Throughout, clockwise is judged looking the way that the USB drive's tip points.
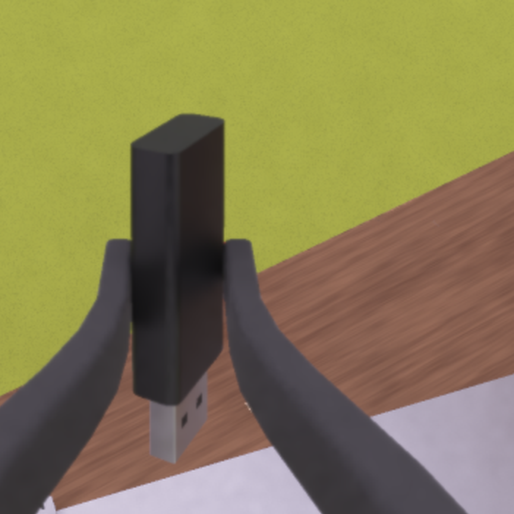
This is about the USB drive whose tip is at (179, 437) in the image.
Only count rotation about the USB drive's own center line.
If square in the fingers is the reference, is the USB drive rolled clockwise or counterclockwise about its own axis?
clockwise
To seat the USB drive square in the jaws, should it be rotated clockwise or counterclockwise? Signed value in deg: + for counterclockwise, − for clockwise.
+27
